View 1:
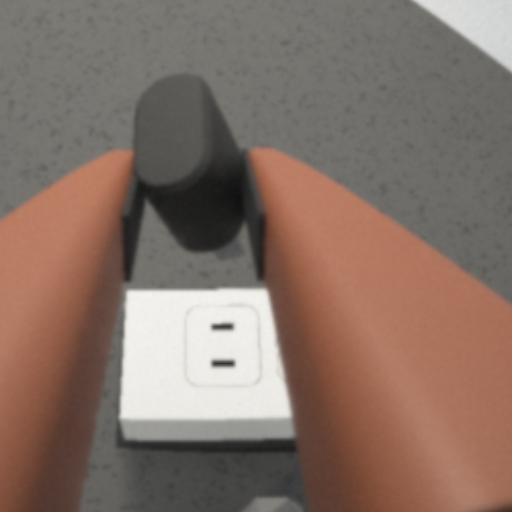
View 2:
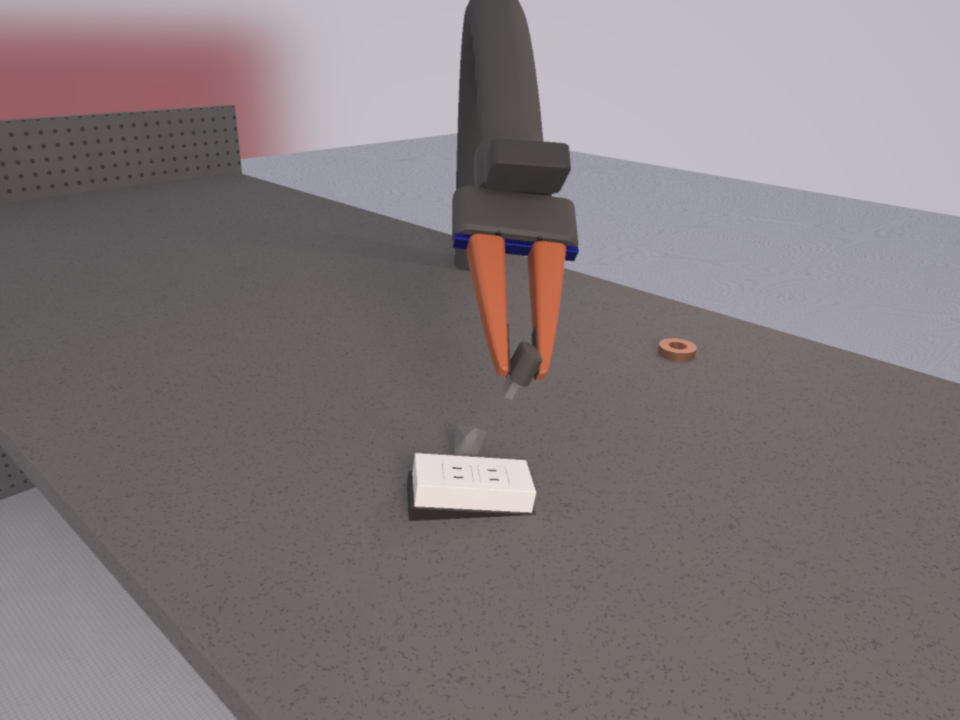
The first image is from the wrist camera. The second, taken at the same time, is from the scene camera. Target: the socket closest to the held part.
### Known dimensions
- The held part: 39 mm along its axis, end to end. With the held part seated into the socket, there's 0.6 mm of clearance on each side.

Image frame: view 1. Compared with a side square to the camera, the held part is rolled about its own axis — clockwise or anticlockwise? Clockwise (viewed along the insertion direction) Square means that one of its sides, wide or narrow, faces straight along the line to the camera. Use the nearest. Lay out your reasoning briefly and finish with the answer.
Across its tip, its midline runs from (218, 235) to (244, 230)
Square to the camera, that would run from (219, 240) to (243, 226)
So it's rolled about 22° clockwise
Answer: clockwise
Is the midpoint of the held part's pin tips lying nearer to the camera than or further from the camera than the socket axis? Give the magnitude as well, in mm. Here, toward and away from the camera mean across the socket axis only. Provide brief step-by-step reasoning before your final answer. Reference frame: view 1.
View 1: tip at (231, 233), socket at (223, 344)
View 2: tip at (506, 394), socket at (493, 474)
Let g be the gap along the axis, d the offset away from view 1's camera, and s the offset to the right in view 1
s ≈ 0.3 mm
In view 1 it looks 25.6 mm out along the axis: 0.44 g + 0.9 d = 25.6
In view 2 it looks 60.3 mm out along the axis: 0.85 g - 0.53 d - 0.08 s = 60.3
Solving: g = 68.0 mm, d = -4.8 mm
Answer: 4.8 mm nearer
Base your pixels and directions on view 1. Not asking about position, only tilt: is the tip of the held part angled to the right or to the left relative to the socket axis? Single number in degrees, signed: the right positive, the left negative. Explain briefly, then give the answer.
Tip at (231, 233)
30 mm back along its center line: (186, 155)
If it were straight, that would be at (236, 146)
The difference has a component of 49.8 px to the left
At about 5.04 px/mm, that's 49.8 / 5.04 = 9.9 mm
Its tail end leans asin(9.9 / 30) = 19° that way, so its tip points to the right
Answer: +19
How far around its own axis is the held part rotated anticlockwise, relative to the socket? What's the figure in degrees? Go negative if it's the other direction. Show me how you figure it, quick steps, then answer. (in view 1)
Across its tip, its midline runs from (218, 235) to (244, 230)
Matched to the socket, that would run from (218, 235) to (244, 230)
So it's rolled about 0°
Answer: 0
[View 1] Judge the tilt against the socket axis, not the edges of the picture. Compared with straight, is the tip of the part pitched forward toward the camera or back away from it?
The tip is pitched back away from the camera.
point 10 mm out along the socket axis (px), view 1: (224, 330)
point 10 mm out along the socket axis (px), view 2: (495, 464)
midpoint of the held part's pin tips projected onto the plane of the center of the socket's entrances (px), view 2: (492, 471)
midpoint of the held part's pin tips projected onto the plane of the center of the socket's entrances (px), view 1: (222, 359)
